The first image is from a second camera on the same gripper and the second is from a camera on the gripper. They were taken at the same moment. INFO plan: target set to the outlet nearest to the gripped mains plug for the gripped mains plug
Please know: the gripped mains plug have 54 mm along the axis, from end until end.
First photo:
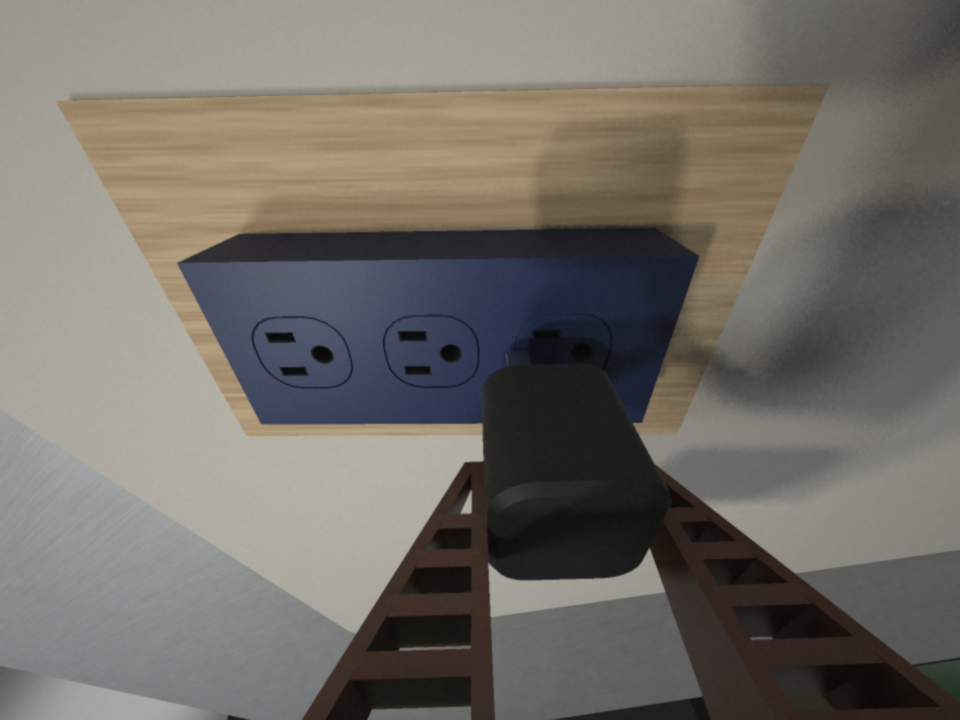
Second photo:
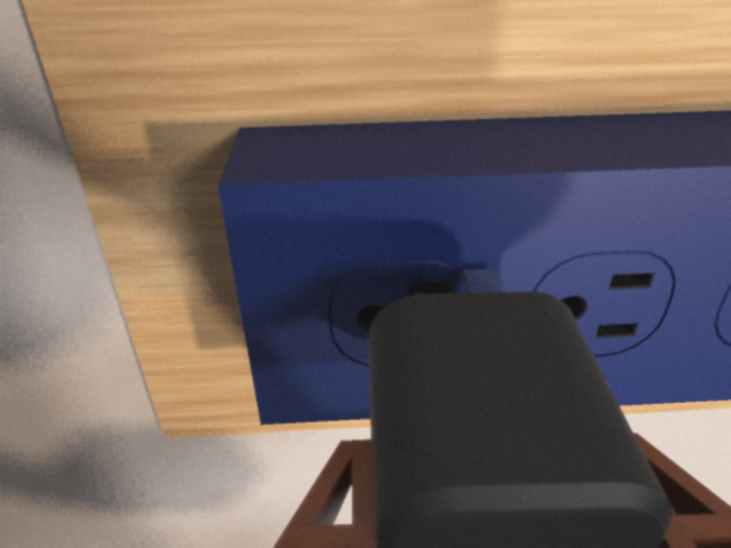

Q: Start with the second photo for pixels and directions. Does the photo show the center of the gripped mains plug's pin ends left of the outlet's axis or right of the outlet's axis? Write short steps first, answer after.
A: Tip at [449, 299], outlet at [402, 317]
Gap along the axis ≈ 1.8 mm
Pushed straight in, it lands at [448, 294]
Its miss has a component of 50.1 px right
Scale that way ≈ 5.06 px/mm
Offset = 50.1 / 5.06 = 9.9 mm
=> Right
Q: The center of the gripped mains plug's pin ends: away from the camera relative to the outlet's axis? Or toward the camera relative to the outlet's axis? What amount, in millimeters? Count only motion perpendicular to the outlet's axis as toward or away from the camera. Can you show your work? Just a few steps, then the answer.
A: The second photo: tip at [449, 299], outlet at [402, 317]
The first photo: tip at [532, 370], outlet at [562, 352]
Let g be the gap along the axis, d the offset away from the second photo's camera, and s the offset to the right in the second photo
s ≈ 9.9 mm
In the second photo it looks -1.8 mm out along the axis: 0.63 g + 0.77 d - 0.05 s = -1.8
In the first photo it looks 2.3 mm out along the axis: 0.58 g - 0.8 d - 0.12 s = 2.3
Solving: g = 1.7 mm, d = -3.1 mm
=> Toward, 3.1 mm
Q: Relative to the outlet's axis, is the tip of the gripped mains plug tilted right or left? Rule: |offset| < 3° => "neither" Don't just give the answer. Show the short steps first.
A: Tip at [449, 299]
30 mm back along its center line: [478, 419]
If it were straight, that would be at [485, 419]
The difference has a component of 6.4 px left
At about 6.72 px/mm, that's 6.4 / 6.72 = 1.0 mm
Its tail end leans asin(1.0 / 30) = 2° that way, so its tip points right
=> neither
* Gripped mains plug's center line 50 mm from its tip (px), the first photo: [569, 522]
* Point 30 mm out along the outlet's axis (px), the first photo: [585, 422]
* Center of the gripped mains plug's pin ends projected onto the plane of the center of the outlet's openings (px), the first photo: [531, 366]
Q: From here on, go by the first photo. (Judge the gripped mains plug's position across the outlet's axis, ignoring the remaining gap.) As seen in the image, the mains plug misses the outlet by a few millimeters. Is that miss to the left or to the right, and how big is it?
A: To the left, 10.1 mm
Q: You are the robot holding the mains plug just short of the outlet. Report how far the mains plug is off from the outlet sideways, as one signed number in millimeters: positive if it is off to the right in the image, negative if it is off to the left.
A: -10.1 mm
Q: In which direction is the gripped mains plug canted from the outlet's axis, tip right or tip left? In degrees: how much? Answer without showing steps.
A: Left, 2°
